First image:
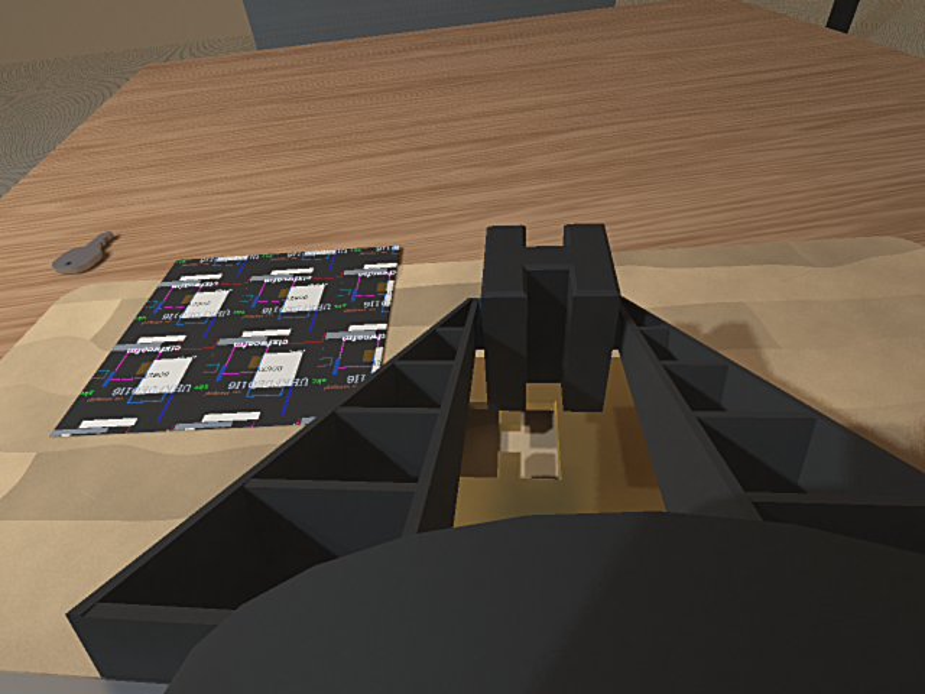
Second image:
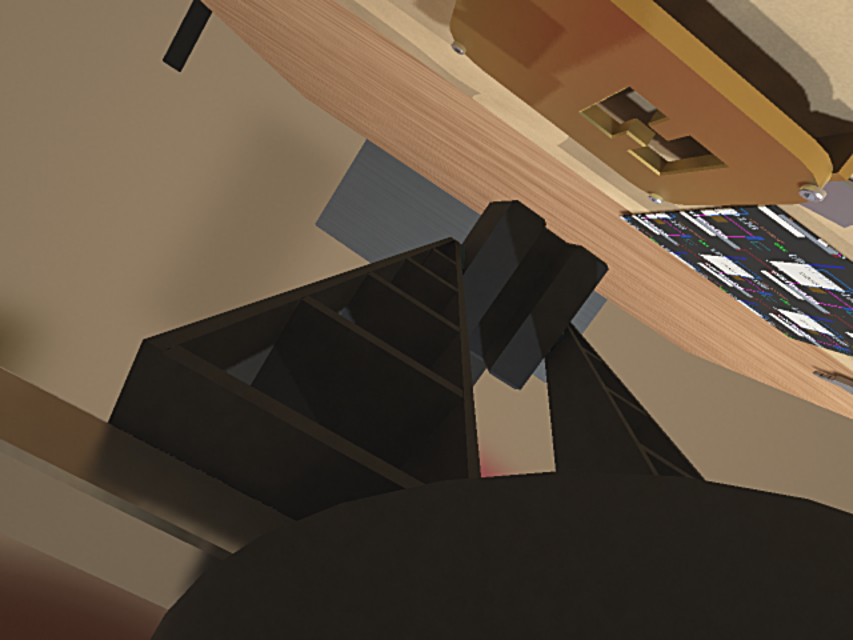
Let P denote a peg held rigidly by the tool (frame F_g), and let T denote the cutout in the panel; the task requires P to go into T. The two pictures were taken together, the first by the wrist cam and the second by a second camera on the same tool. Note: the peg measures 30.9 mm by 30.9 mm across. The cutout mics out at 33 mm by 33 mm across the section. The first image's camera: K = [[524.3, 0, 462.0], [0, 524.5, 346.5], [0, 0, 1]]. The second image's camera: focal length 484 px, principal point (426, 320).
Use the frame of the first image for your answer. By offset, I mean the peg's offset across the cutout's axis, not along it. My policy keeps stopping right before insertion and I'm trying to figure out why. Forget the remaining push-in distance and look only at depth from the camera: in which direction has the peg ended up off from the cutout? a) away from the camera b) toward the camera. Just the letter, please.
b
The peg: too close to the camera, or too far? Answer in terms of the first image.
Too close
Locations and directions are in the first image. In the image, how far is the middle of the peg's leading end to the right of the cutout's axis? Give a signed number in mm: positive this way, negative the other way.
+10.3
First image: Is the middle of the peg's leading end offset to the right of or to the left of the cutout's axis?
Right
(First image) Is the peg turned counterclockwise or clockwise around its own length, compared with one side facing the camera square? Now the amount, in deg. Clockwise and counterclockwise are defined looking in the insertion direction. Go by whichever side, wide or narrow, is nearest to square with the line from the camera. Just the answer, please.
3.5° counterclockwise
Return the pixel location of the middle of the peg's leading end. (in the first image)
(542, 373)
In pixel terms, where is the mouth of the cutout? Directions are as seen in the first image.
(509, 436)
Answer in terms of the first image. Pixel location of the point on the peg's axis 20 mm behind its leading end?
(544, 321)
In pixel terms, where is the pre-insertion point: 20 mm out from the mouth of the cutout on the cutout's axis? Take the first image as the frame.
(508, 398)
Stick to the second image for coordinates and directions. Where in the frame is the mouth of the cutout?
(646, 137)
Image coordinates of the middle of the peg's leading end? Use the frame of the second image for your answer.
(546, 229)
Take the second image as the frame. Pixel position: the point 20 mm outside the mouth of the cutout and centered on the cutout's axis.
(603, 197)
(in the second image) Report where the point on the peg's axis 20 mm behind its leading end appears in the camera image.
(505, 288)
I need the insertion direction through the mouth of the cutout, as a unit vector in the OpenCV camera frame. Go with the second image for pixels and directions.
[0.55, -0.82, -0.16]
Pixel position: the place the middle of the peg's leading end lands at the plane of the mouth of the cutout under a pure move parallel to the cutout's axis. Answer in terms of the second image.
(628, 111)
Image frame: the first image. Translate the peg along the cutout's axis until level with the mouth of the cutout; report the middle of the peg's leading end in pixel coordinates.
(539, 450)
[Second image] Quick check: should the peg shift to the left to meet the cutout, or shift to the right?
It should shift to the right.
